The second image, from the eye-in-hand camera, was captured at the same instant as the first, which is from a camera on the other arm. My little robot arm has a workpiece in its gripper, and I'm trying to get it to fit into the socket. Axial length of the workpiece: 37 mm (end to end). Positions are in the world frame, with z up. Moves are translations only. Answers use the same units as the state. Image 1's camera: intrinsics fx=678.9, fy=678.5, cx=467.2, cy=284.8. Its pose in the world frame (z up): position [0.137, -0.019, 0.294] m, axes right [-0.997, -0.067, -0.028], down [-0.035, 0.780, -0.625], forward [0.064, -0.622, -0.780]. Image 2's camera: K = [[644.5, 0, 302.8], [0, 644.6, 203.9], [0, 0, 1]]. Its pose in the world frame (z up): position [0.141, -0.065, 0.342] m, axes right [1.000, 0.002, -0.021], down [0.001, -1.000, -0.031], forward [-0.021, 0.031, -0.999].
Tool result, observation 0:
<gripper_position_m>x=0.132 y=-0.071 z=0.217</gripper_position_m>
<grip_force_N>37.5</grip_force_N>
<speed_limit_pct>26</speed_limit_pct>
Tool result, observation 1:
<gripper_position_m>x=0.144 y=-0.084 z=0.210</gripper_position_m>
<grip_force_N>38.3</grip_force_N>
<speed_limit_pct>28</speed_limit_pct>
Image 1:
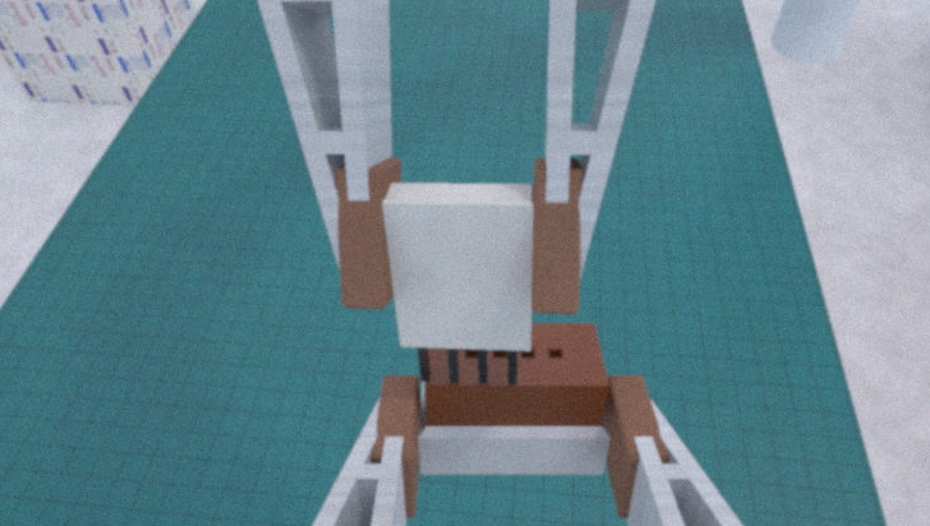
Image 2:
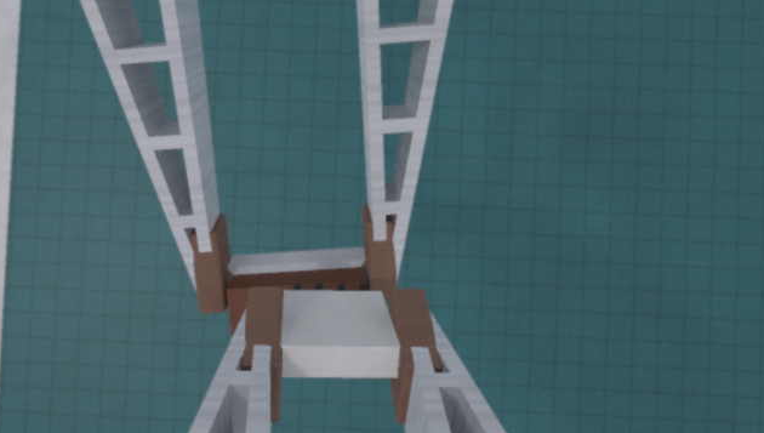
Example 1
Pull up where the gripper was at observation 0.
x=0.132 y=-0.071 z=0.217
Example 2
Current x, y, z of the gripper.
x=0.144 y=-0.084 z=0.210
